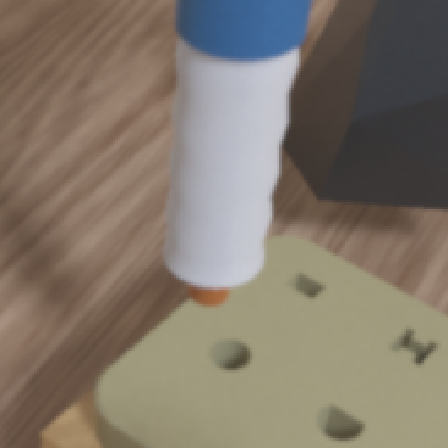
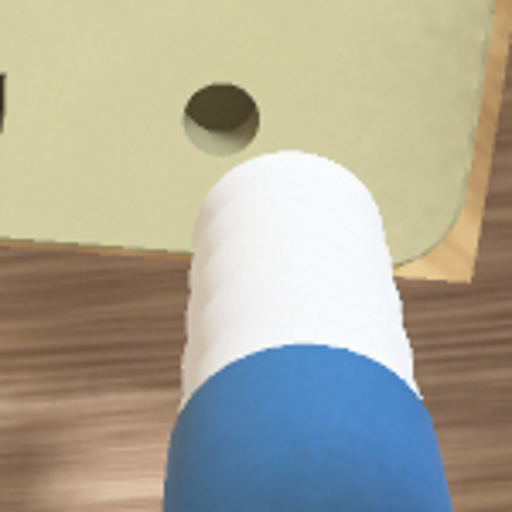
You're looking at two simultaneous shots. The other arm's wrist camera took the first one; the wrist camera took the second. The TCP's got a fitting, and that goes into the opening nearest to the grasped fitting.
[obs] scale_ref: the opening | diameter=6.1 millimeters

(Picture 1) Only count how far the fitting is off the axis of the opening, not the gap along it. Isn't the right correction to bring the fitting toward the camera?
No

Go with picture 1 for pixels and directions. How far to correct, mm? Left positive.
-4.0 mm

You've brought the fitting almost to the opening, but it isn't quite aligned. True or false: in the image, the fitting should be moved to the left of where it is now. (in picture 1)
False

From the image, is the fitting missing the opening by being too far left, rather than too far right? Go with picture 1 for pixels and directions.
Yes

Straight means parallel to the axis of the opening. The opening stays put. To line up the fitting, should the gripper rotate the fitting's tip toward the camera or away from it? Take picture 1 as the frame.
Rotate the tip 2° away from the camera.

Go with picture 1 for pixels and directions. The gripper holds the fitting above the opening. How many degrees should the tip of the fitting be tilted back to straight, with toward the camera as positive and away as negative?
-2°

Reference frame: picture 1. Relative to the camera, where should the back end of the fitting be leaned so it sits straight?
Toward the camera
